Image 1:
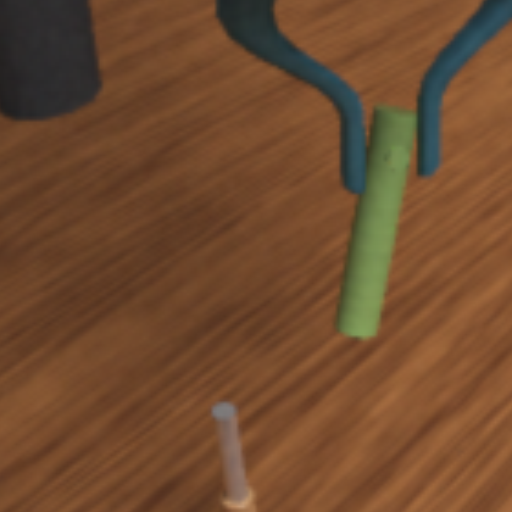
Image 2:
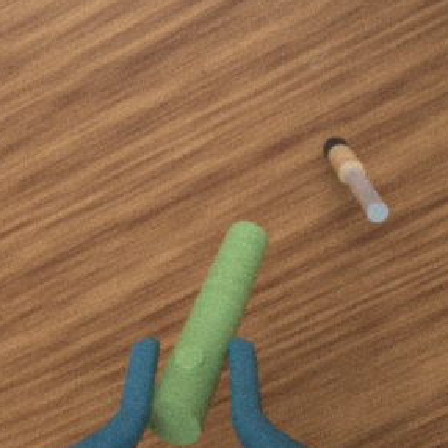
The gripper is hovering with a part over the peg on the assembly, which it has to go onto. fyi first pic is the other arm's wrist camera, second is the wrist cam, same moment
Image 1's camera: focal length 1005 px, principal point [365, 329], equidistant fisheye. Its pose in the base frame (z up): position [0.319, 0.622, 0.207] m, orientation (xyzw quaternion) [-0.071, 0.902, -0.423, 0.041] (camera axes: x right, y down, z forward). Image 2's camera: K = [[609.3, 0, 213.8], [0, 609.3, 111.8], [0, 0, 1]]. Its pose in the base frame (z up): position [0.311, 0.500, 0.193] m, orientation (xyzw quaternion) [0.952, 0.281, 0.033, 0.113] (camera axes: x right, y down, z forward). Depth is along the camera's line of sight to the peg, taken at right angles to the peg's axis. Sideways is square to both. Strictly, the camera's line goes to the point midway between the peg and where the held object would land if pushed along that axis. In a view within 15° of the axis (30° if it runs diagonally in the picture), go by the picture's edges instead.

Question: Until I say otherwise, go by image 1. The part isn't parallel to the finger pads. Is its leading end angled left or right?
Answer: Left
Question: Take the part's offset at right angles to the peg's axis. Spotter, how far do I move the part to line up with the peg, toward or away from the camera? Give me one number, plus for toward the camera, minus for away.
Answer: +11.3 mm
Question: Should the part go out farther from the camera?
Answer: No
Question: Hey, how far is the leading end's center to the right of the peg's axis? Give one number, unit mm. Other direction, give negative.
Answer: +30.3
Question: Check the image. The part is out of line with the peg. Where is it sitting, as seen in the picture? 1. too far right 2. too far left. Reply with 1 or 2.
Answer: 1
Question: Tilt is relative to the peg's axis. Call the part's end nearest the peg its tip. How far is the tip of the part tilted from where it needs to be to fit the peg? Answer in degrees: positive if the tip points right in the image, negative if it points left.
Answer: -12.7°
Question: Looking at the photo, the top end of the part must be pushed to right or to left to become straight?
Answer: left
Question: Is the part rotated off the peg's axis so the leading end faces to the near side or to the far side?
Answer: Near side
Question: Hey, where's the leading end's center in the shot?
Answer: [354, 329]
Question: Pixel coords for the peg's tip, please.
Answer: [223, 410]
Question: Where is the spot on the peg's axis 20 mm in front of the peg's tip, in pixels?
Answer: [213, 341]
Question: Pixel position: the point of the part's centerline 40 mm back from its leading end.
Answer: [387, 154]
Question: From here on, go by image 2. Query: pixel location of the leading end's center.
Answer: [248, 238]
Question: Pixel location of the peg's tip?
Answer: [377, 212]
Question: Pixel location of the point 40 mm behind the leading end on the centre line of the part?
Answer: [191, 375]
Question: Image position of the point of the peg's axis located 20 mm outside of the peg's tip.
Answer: [402, 249]
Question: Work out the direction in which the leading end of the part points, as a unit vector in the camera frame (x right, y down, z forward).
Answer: [0.29, -0.41, 0.86]
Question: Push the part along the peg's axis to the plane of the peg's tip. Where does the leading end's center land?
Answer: [245, 219]
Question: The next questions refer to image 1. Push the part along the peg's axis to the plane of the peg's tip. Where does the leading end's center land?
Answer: [355, 365]
